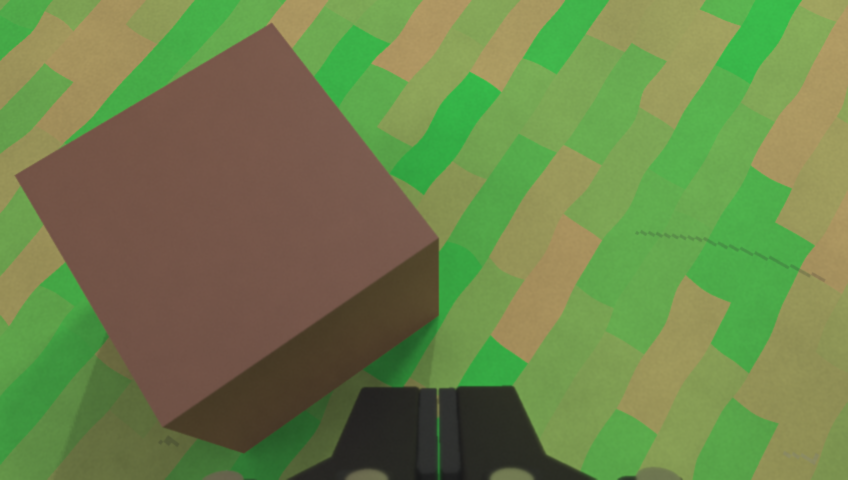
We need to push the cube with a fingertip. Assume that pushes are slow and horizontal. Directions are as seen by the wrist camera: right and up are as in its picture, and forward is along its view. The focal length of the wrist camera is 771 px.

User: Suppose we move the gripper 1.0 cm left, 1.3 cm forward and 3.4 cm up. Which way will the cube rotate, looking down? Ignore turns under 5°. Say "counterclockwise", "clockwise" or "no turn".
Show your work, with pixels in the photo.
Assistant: The push goes from [438, 442] to [372, 205].
In the photo, it goes mostly up.
The center of mass is at [256, 255]. Projected to the push's height, it's at [233, 221].
The push's line passes right of the center of mass.
Pushing up, right of the center of mass, turns it counterclockwise.
Answer: counterclockwise
